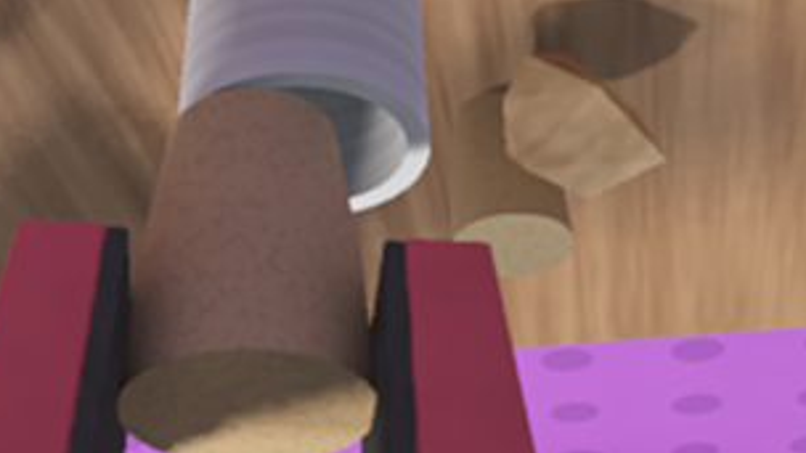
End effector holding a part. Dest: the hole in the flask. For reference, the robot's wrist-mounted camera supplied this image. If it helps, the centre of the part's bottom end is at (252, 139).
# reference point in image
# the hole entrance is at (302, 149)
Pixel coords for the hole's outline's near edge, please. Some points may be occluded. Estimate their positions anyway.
(306, 86)
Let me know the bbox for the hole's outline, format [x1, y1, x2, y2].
[197, 86, 406, 204]
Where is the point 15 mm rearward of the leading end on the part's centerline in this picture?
(250, 287)
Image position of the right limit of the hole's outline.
(406, 153)
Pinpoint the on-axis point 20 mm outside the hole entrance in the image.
(297, 353)
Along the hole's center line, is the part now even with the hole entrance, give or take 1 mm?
yes
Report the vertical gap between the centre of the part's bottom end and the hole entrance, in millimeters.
0.8
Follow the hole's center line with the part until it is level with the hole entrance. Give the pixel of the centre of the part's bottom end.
(253, 132)
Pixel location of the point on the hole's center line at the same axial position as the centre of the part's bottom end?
(302, 156)
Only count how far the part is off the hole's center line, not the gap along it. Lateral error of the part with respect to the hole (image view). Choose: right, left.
Left
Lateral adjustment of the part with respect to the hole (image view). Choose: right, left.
Right
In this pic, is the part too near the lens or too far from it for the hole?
Too near
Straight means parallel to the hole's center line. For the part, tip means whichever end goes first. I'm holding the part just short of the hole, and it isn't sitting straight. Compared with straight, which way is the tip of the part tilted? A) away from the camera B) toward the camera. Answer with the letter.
A
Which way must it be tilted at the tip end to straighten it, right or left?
right
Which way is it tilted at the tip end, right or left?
left
